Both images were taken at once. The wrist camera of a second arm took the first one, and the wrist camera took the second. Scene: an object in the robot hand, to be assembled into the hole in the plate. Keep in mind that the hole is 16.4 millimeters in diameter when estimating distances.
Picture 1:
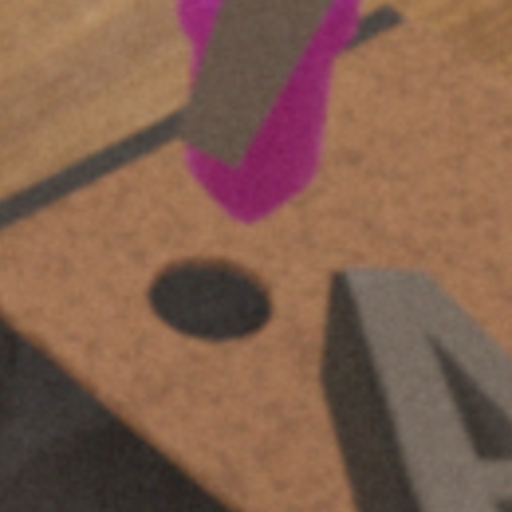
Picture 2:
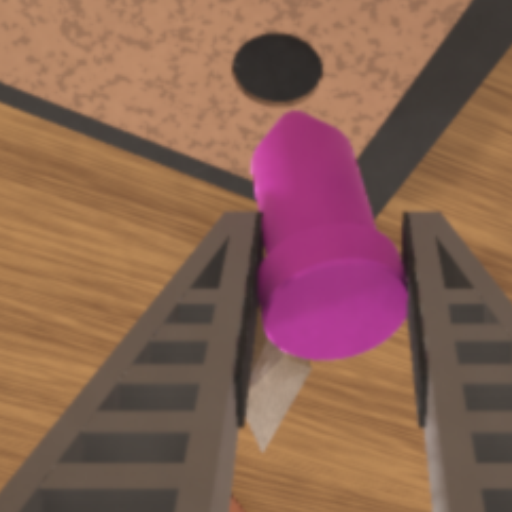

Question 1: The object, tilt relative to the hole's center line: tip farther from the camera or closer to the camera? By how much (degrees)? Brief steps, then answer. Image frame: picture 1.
If it were straight, the object would be seen about 50° from end-on
It's seen about 41° from end-on
Its tail end leans 50 - 41 = 9° closer to the camera, so its tip points farther from the camera
Final answer: 9° farther
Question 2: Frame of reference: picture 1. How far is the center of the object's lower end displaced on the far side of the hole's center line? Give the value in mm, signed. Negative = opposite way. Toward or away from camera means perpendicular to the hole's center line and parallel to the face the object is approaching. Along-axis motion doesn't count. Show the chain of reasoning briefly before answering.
Picture 1: tip at (246, 206), hole at (210, 297)
Picture 2: tip at (293, 123), hole at (277, 71)
Let g be the gap along the axis, d the offset away from picture 1's camera, and s the offset to the right in picture 1
s ≈ 2.6 mm
In picture 1 it looks 11.6 mm out along the axis: 0.75 g + 0.67 d = 11.6
In picture 2 it looks 3.3 mm across the axis (right is positive): -0.96 d - 0.29 s = 3.3
Solving: g = 19.2 mm, d = -4.2 mm
Final answer: -4.2
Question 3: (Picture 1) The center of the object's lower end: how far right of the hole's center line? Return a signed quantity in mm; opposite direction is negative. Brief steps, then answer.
Tip at (246, 206), hole at (210, 297)
Gap along the axis ≈ 19.4 mm
Pushed straight in, it lands at (227, 323)
Its miss has a component of 20.9 px right
Scale that way ≈ 7.95 px/mm
Offset = 20.9 / 7.95 = 2.6 mm
Final answer: 2.6
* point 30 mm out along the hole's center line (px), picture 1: (239, 113)
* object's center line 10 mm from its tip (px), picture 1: (252, 151)
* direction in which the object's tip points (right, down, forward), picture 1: [0.04, 0.64, 0.76]
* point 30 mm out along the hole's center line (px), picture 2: (269, 183)
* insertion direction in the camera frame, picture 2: [0.00, -0.67, 0.74]
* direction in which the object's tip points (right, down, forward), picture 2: [-0.18, -0.66, 0.73]
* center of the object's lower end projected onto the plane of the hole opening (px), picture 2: (297, 55)
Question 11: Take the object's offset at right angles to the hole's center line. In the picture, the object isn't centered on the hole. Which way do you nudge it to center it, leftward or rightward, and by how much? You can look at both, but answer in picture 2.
Leftward, 3.3 mm
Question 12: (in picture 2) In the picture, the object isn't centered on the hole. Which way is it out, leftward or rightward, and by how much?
Rightward, 3.3 mm
